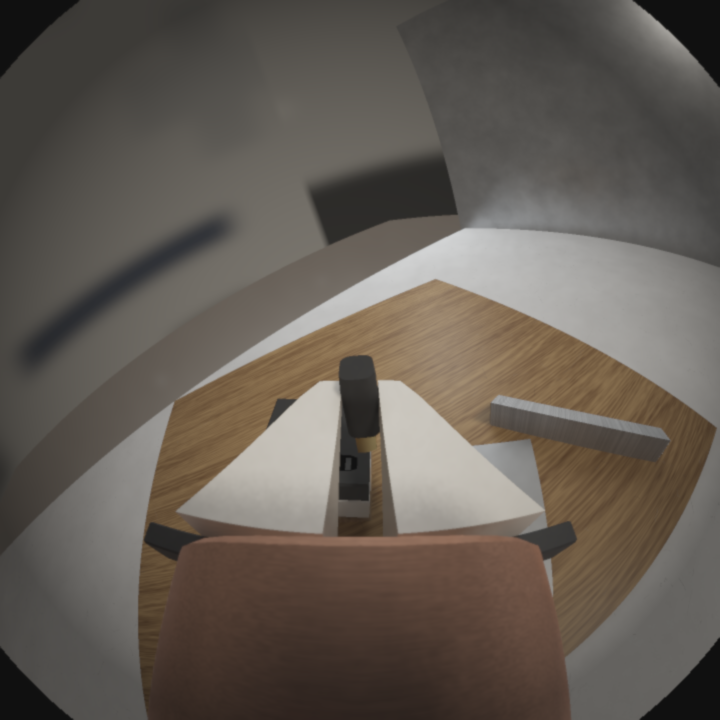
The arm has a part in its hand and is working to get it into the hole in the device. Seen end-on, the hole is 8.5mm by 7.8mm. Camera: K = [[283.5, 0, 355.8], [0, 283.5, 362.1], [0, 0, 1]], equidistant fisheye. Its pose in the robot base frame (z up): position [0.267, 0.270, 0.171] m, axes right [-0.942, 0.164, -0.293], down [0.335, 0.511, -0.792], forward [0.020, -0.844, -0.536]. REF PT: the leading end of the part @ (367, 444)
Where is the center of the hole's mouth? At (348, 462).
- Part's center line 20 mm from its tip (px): (362, 408)
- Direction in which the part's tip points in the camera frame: [0.12, 0.82, 0.56]

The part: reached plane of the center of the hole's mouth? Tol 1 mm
No
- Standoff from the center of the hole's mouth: 12 mm
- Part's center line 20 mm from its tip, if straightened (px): (368, 408)
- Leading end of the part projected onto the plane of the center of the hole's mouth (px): (366, 462)

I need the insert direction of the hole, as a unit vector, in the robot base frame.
[0.28, -0.06, -0.96]

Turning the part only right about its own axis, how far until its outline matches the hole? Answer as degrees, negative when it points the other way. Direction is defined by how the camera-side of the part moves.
-2

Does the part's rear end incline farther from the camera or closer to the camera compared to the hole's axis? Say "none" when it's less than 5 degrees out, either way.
none

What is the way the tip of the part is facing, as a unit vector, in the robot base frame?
[0.17, -0.03, -0.98]

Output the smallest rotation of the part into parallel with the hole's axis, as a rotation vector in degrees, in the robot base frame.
[-2, -6, 0]

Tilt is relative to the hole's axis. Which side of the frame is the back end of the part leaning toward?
Left

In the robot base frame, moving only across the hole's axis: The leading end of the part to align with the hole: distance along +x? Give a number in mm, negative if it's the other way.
8

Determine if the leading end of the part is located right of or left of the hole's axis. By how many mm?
8 mm right

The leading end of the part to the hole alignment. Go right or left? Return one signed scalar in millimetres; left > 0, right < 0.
8
